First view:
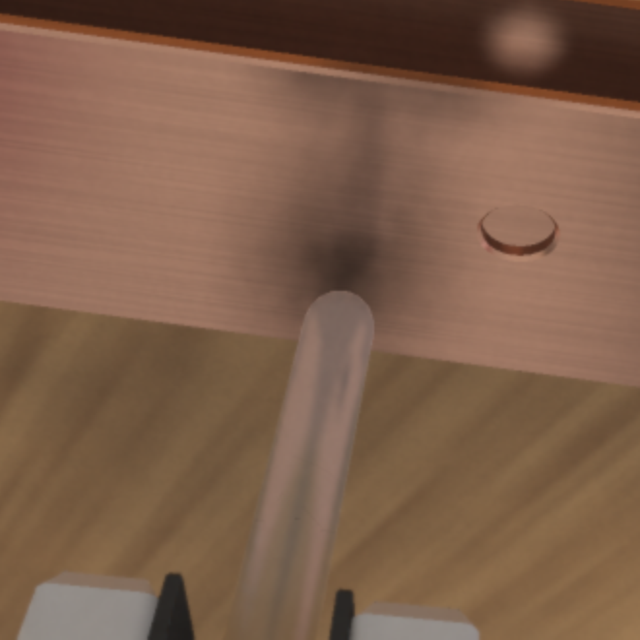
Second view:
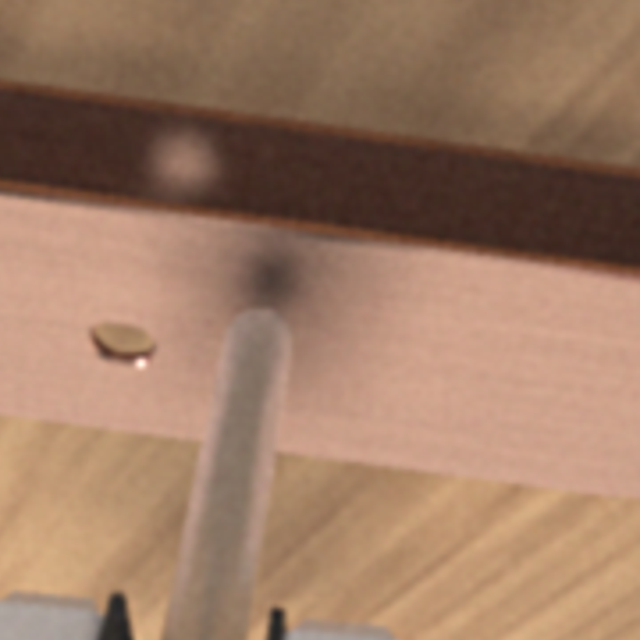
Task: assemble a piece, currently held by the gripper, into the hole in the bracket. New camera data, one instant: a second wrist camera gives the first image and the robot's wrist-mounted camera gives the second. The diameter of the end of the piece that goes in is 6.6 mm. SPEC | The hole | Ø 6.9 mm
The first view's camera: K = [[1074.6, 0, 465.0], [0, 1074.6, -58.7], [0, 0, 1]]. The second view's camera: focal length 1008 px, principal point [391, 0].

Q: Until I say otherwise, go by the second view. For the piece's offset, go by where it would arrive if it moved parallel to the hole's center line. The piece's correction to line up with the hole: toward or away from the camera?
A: Away
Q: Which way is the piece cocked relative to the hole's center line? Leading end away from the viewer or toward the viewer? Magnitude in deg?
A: Toward, 2°
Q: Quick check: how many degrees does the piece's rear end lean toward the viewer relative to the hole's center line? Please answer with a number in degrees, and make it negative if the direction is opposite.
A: -2
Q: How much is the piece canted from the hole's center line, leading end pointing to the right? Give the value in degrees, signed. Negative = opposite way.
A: -1
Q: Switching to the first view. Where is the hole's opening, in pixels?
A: [518, 233]
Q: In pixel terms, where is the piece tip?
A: [344, 299]
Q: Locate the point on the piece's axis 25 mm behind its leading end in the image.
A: [285, 567]
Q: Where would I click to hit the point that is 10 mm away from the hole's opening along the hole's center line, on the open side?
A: [515, 327]
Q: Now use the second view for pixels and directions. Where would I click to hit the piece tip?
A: [263, 316]
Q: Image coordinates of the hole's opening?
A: [121, 344]
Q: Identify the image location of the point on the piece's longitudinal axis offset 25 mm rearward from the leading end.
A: [215, 578]
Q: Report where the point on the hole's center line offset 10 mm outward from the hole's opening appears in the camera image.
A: [92, 429]
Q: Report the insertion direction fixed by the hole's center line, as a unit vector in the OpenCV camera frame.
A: [0.07, -0.56, 0.83]
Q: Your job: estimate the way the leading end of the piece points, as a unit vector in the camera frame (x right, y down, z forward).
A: [0.05, -0.58, 0.81]
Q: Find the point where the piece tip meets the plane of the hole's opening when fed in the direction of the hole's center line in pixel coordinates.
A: [266, 301]
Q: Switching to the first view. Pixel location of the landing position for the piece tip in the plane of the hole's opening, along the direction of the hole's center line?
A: [347, 283]
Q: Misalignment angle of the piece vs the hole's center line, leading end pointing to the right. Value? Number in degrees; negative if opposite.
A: 1
